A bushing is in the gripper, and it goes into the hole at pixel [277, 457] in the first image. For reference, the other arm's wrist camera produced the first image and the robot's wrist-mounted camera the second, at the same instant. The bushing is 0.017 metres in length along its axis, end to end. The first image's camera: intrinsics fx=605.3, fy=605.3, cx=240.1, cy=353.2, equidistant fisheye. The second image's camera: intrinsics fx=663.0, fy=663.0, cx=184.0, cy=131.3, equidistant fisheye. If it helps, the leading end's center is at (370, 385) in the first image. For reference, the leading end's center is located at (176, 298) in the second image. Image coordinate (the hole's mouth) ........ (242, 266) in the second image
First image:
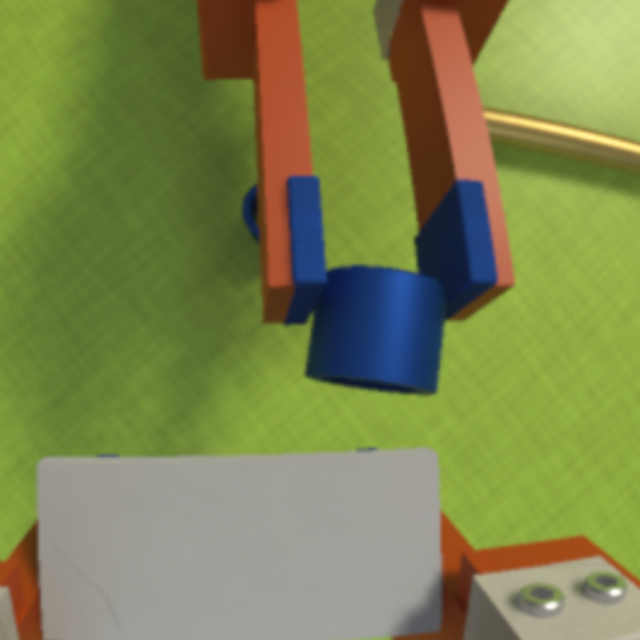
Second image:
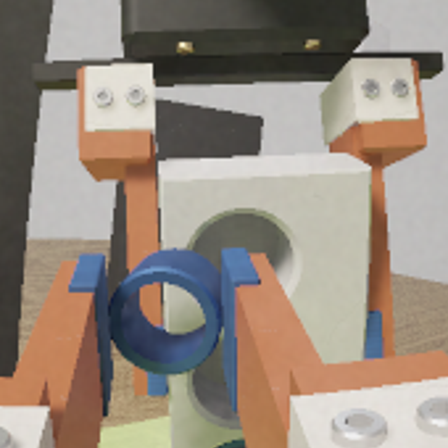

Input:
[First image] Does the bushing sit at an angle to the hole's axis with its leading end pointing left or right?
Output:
Left
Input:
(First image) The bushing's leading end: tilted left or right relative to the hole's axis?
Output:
Left
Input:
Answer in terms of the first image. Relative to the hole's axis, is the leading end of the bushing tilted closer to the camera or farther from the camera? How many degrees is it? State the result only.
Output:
3.1 degrees farther
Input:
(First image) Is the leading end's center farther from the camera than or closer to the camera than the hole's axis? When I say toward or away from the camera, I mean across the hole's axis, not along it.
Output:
Farther
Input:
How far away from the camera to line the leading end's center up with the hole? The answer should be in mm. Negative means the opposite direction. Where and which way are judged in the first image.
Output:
-5.0
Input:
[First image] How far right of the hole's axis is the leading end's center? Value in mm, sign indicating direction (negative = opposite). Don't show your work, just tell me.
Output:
15.3
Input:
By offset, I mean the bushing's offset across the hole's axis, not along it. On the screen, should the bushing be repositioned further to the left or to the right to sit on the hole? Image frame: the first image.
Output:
It should be repositioned further to the left.
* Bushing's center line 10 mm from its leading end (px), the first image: (377, 326)
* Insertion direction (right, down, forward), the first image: [0.02, 0.98, -0.19]
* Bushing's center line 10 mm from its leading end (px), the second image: (168, 312)
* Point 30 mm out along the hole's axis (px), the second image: (262, 315)
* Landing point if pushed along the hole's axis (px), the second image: (174, 280)
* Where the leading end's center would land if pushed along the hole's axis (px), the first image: (373, 453)
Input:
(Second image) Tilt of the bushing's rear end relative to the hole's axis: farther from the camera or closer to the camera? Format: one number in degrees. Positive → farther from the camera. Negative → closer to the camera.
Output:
-6.6
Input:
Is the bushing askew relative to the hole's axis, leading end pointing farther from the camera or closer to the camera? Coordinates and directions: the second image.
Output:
Farther
